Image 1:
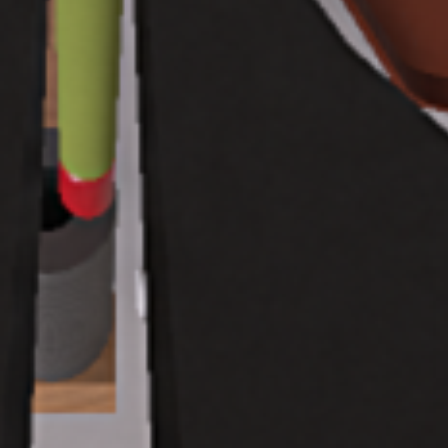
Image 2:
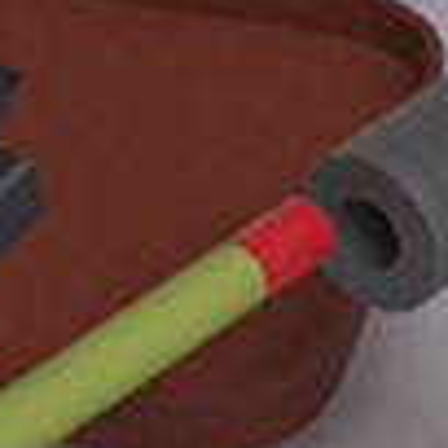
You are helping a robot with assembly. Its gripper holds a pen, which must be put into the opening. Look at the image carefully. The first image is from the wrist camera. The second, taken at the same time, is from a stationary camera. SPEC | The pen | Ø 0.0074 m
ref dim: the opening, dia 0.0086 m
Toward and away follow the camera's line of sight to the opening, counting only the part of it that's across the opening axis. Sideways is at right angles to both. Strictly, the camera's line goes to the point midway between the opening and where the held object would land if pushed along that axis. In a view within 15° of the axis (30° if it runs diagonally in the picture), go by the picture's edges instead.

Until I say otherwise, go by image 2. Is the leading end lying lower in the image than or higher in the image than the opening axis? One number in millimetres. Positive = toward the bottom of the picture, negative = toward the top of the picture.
-4.2
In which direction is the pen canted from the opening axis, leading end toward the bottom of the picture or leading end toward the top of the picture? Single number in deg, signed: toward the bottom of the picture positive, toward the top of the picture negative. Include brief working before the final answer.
Leading end at [313, 224]
30 mm back along its center line: [130, 348]
If it were straight, that would be at [131, 348]
The difference has a component of 1.3 px toward the top of the picture
At about 9.7 px/mm, that's 1.3 / 9.7 = 0.1 mm
Its tail end leans asin(0.1 / 30) = 0° that way
Answer: 0
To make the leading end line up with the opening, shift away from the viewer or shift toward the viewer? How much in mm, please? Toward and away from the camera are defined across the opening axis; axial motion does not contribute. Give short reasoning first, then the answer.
Image 2: leading end at [313, 224], opening at [367, 234]
Image 1: leading end at [87, 191], opening at [47, 198]
Let g be the gap along the axis, d the offset away from image 2's camera, and s the offset downward in image 2
s ≈ -4.2 mm
In image 2 it looks 4.2 mm out along the axis: 0.75 g + 0.66 d + 0.01 s = 4.2
In image 1 it looks 5.5 mm across the axis (right is positive): 0.72 d - 0.69 s = 5.5
Solving: g = 2.5 mm, d = 3.6 mm
Answer: Toward, 3.6 mm
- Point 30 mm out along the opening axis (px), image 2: [188, 359]
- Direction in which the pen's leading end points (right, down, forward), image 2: [0.65, -0.43, 0.63]
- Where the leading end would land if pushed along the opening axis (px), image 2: [328, 214]
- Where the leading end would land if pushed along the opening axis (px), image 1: [87, 199]
